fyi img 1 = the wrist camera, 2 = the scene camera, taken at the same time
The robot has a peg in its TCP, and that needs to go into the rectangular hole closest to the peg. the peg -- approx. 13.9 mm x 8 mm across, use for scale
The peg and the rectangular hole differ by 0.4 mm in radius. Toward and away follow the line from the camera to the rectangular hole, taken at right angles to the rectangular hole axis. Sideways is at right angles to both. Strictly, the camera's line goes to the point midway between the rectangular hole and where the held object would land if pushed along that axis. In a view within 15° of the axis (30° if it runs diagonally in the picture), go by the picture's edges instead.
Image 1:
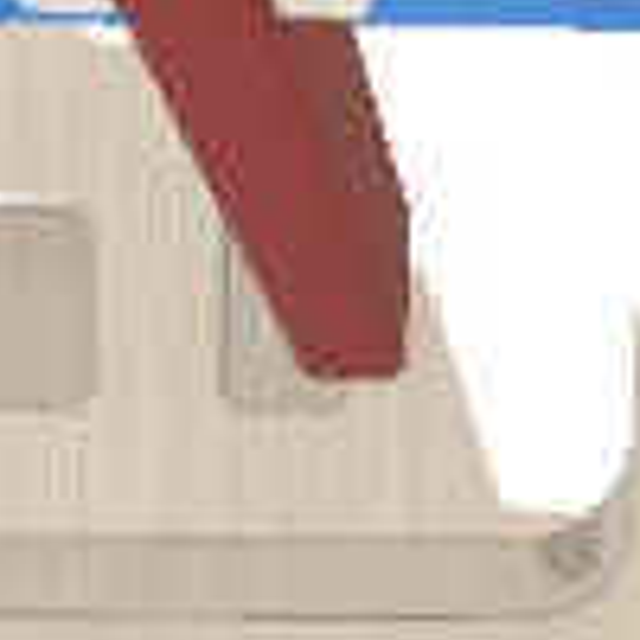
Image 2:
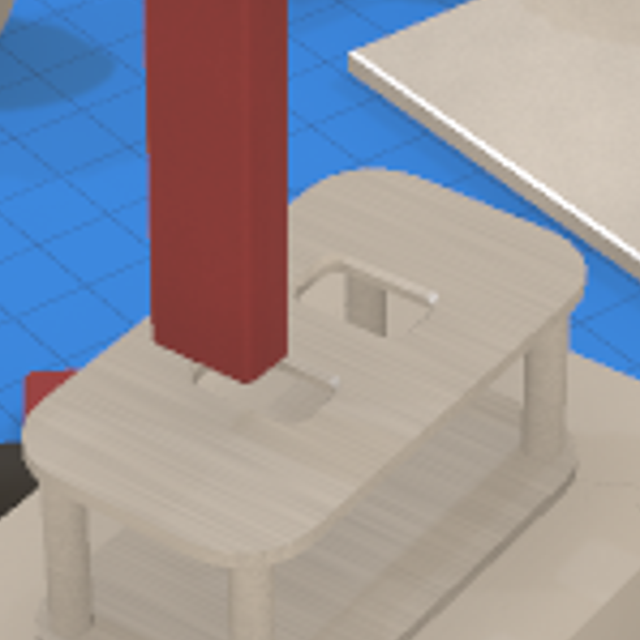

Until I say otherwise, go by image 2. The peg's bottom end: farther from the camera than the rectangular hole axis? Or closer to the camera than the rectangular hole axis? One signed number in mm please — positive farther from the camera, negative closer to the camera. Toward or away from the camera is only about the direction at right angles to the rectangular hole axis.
-4
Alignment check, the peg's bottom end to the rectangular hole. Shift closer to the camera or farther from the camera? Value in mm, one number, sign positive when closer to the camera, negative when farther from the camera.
-4
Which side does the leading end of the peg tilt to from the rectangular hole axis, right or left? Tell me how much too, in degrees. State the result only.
1° left
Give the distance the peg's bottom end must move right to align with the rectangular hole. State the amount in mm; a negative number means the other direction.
5
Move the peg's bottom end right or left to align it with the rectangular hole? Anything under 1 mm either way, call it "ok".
right
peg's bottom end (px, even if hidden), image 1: (354, 286)
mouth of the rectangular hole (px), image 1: (282, 304)
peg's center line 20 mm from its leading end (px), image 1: (311, 180)
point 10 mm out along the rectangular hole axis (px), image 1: (262, 257)
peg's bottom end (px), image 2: (219, 351)
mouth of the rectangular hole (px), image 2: (263, 378)
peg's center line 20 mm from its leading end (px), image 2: (217, 199)
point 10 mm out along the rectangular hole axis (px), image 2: (262, 306)
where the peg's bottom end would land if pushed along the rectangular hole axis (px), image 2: (221, 404)
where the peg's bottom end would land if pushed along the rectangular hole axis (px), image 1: (365, 319)
